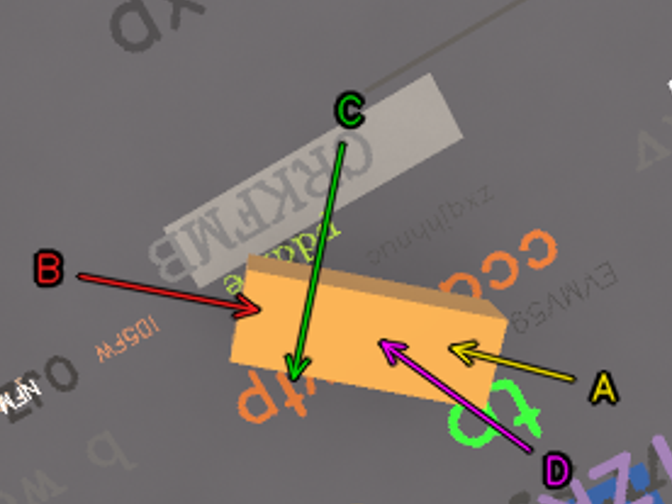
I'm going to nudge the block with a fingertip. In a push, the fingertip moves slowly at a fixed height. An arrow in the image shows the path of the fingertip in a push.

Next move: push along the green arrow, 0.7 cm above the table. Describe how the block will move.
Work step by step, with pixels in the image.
The push goes from (342, 144) to (293, 377).
In the image, it goes mostly down.
The center of mass is at (363, 329). Projected to the push's height, it's at (362, 325).
The push's line passes left of the center of mass.
Pushing down, left of the center of mass, turns it counterclockwise.
Answer: It slides, and turns counterclockwise by about 50° (seen from above).
